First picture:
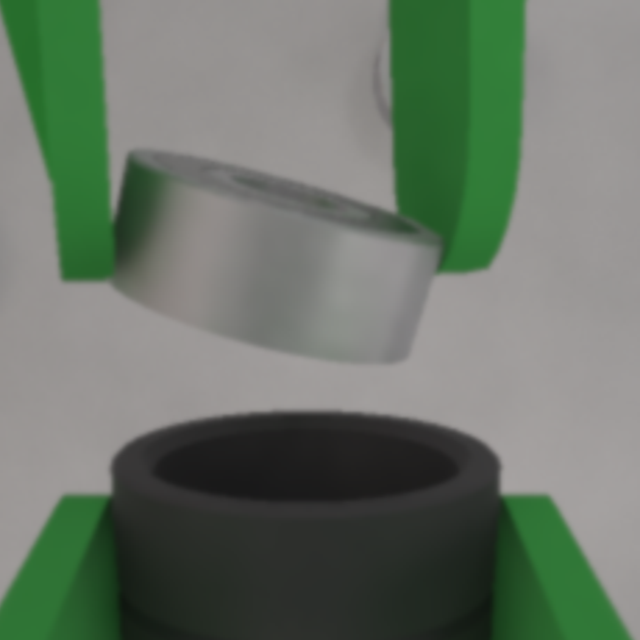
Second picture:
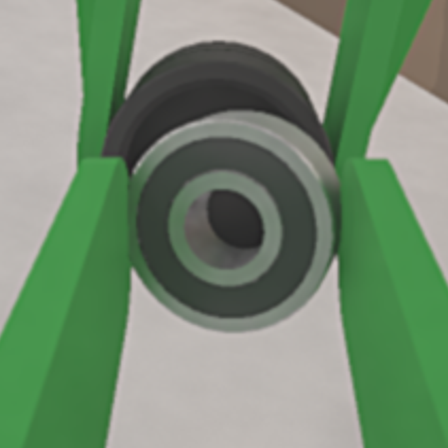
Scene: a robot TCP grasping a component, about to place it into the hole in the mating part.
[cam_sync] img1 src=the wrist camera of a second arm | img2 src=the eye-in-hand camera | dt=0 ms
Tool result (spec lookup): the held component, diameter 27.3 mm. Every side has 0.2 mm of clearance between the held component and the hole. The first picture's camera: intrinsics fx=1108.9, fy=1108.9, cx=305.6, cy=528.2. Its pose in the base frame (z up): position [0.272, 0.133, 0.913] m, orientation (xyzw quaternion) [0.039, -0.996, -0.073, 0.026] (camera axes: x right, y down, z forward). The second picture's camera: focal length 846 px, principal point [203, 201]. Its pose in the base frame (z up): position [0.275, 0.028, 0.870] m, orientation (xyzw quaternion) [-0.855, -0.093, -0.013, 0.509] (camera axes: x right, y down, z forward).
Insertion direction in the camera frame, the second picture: [0.03, -0.31, 0.95]
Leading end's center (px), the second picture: [243, 212]
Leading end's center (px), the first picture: [259, 310]
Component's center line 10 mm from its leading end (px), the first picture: [288, 194]
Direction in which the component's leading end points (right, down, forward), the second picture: [0.28, -0.20, 0.94]
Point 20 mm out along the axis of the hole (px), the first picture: [305, 224]
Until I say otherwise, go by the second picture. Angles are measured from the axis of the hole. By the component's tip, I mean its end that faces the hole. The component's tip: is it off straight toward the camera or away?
Away, by 6°.
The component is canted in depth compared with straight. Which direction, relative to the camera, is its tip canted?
Away from the camera
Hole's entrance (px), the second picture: [216, 178]
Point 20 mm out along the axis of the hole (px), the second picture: [212, 223]
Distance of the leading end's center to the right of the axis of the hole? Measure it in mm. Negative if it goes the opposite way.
4.0
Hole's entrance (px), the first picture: [305, 452]
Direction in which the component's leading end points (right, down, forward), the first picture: [-0.26, 0.89, 0.36]
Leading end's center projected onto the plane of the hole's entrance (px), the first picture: [261, 452]
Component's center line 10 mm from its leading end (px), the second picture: [224, 229]
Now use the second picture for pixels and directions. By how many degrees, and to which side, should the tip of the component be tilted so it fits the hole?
14° to the left
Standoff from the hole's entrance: 12.8 mm
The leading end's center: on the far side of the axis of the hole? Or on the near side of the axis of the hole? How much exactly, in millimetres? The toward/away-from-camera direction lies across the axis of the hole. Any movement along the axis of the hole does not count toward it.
Far side, 0.8 mm
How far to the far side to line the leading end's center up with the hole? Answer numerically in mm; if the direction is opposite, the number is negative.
-0.8
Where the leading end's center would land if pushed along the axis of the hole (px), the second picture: [242, 184]
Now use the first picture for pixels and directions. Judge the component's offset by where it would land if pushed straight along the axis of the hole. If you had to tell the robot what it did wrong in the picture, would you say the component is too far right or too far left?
I'd say it's too far left.
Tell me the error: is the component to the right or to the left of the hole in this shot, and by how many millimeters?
To the left, 4.0 millimeters
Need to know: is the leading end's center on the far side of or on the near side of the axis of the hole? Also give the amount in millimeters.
Far side, 0.3 mm
